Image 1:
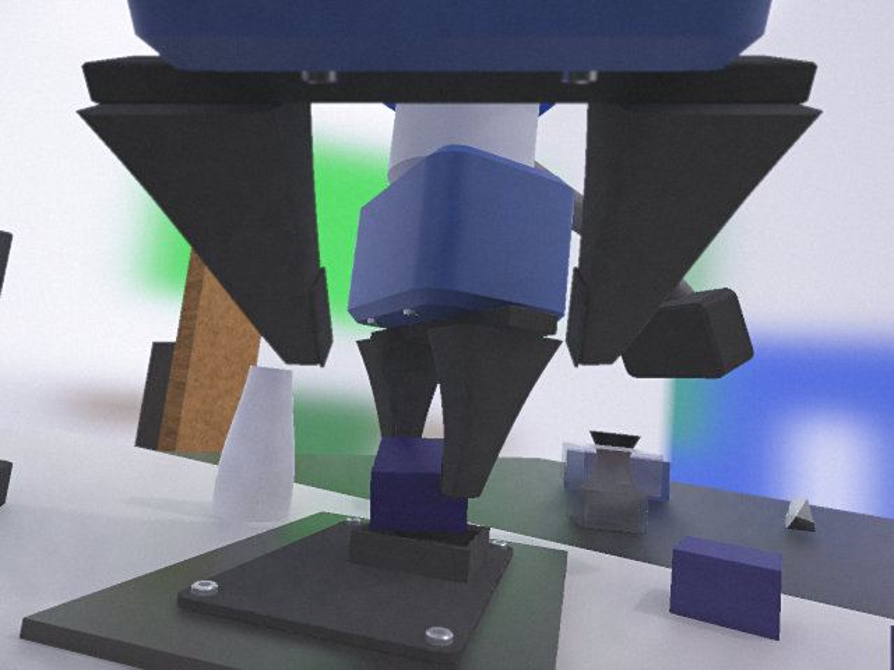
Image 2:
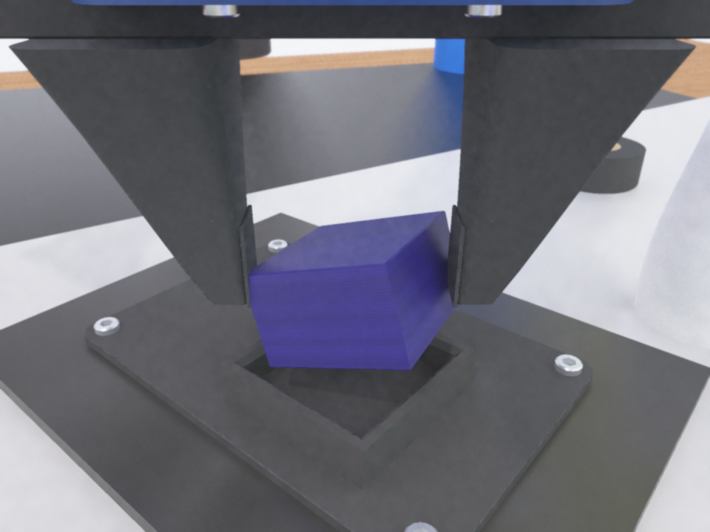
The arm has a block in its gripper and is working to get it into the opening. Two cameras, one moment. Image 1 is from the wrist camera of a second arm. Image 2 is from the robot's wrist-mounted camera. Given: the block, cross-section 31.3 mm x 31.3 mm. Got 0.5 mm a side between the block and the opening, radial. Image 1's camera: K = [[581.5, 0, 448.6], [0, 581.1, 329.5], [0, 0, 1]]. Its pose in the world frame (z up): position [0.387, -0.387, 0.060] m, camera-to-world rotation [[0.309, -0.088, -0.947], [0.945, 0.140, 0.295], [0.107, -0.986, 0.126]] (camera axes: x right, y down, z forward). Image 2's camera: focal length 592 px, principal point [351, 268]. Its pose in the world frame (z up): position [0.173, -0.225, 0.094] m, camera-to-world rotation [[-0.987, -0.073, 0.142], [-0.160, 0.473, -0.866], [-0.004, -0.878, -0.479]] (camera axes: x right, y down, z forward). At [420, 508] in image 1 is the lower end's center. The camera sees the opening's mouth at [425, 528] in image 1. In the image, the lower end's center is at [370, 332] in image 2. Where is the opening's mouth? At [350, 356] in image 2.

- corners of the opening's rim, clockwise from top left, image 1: [364, 530], [395, 514], [480, 527], [462, 546]
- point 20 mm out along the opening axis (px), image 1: [432, 469]
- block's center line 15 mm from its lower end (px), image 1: [421, 468]
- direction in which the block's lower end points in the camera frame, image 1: [-0.04, 0.98, 0.17]
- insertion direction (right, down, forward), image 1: [-0.11, 0.99, -0.13]
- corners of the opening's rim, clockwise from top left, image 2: [242, 362], [342, 300], [455, 350], [360, 432]
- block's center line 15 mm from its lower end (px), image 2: [353, 266]
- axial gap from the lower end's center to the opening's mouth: 5.7 mm
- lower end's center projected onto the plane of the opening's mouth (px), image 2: [370, 353]
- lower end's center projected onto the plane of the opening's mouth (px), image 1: [418, 525]
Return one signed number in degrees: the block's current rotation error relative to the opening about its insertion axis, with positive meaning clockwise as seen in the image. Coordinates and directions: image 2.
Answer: -14
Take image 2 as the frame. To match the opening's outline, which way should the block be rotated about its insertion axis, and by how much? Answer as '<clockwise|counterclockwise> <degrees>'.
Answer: clockwise 14
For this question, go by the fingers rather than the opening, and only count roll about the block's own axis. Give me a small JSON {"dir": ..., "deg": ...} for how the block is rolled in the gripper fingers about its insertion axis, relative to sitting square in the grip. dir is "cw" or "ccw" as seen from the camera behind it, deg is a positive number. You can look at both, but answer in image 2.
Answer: {"dir": "cw", "deg": 27}
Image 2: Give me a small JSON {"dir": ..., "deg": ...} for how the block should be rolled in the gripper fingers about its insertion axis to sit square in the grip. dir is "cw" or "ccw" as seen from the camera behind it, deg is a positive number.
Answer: {"dir": "ccw", "deg": 27}
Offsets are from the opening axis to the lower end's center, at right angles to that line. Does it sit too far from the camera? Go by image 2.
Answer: Yes.
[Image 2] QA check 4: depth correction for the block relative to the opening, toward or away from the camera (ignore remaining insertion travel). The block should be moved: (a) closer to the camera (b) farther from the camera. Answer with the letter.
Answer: a
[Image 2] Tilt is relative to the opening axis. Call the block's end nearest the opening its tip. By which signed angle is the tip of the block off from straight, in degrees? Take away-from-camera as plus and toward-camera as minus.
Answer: -11°
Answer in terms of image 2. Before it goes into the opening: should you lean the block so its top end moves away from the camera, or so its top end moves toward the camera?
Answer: toward
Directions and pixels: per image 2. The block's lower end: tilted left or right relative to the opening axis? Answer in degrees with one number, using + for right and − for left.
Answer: +14
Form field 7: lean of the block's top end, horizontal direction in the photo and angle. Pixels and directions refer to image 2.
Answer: Left, 14°
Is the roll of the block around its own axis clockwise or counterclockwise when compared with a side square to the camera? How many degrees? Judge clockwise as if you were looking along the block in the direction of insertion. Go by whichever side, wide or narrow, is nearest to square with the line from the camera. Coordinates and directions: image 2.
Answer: 31° clockwise
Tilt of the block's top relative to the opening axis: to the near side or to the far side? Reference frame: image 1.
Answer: near side
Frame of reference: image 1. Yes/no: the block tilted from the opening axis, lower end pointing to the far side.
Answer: yes
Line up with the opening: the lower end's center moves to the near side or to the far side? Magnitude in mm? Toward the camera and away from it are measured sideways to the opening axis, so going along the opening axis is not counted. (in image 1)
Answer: 3.5 mm to the near side
